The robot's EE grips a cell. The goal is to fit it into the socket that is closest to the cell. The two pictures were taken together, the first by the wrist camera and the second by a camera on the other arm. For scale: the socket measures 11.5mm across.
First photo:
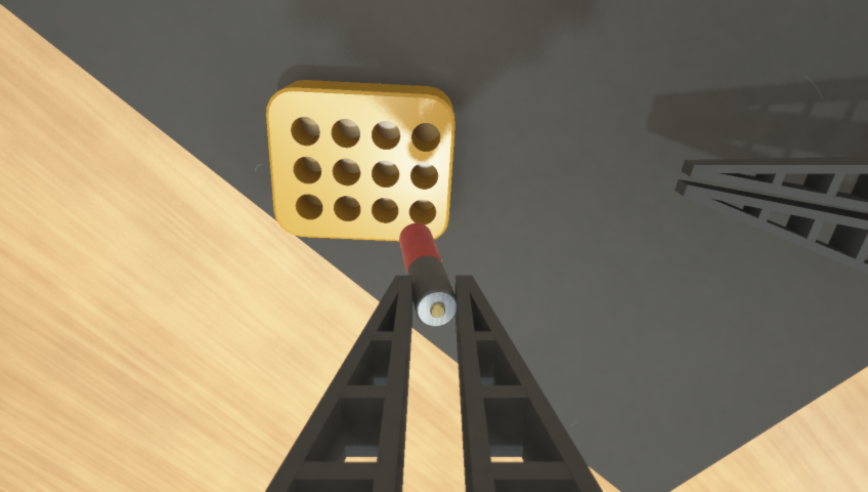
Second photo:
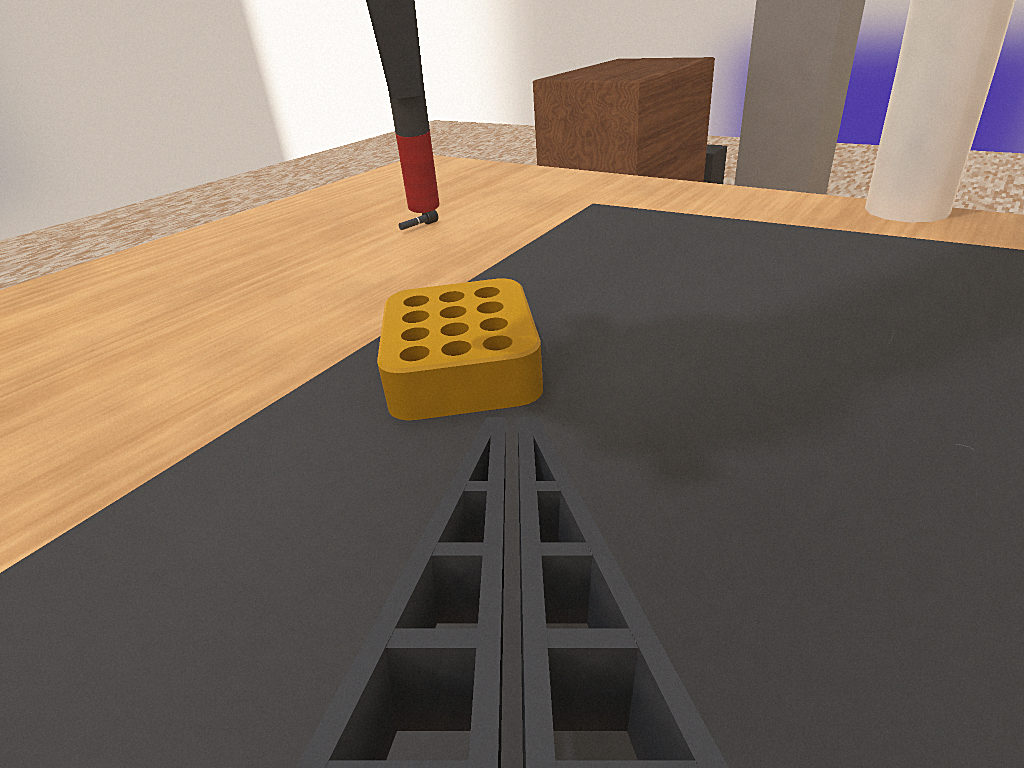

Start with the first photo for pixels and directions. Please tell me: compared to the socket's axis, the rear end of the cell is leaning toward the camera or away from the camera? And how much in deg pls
1° toward

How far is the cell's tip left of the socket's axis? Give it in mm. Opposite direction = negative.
1.6

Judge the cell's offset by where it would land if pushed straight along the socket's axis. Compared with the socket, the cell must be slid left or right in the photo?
Right

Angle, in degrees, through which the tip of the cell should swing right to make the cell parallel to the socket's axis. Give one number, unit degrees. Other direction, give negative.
9

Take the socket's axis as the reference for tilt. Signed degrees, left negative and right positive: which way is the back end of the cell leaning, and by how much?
+9°

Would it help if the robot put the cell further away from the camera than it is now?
No

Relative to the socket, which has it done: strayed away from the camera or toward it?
away
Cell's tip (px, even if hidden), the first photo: (415,237)
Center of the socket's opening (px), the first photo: (424,176)
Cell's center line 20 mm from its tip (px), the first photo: (424,265)
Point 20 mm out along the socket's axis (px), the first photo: (423,192)
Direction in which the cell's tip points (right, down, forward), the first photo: [-0.15, -0.41, 0.90]
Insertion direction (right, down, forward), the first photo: [0.00, -0.42, 0.91]
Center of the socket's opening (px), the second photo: (456,348)
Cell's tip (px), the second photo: (423,206)
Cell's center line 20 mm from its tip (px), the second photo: (414,145)
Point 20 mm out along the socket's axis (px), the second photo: (449,299)
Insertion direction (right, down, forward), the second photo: [0.08, 0.84, 0.54]
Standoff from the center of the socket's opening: 53.5 mm
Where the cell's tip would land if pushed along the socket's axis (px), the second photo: (446,347)
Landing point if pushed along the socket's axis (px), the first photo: (419,184)
